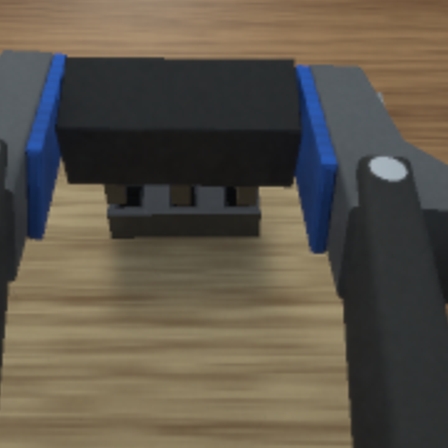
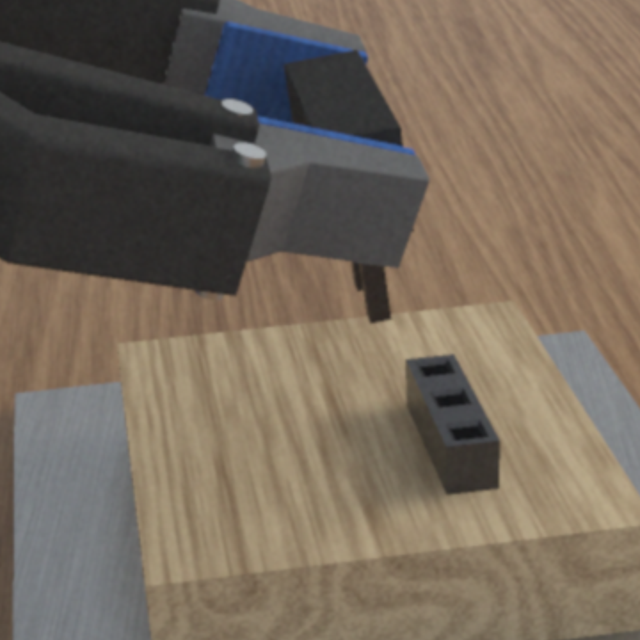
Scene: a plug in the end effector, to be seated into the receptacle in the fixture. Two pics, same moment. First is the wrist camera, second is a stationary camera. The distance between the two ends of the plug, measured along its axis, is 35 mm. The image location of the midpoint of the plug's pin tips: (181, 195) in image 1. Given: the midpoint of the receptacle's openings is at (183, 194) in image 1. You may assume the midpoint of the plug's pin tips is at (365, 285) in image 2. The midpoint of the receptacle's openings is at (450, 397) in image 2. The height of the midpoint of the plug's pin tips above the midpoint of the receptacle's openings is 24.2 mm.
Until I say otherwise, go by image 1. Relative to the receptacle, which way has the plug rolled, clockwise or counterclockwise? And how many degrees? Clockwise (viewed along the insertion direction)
Clockwise, 1 degree

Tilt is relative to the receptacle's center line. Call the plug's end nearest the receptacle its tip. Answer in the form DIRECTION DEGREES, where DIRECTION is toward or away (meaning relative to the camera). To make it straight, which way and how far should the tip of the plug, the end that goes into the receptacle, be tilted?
toward 6

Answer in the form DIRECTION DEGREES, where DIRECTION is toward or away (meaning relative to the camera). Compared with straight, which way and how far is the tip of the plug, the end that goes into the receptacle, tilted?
away 6

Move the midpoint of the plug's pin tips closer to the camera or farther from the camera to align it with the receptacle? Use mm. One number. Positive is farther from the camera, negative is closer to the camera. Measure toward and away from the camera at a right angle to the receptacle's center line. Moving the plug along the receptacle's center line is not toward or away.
15
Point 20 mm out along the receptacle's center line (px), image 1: (179, 140)
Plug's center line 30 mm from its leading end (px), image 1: (178, 110)
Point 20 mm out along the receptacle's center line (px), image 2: (450, 296)
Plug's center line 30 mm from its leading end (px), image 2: (342, 122)
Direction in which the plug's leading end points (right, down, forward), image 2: [0.15, 0.86, 0.50]
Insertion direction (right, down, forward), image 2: [0.05, 0.89, 0.46]
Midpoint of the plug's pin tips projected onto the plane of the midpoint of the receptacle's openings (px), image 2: (369, 408)
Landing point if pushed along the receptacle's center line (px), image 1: (186, 260)
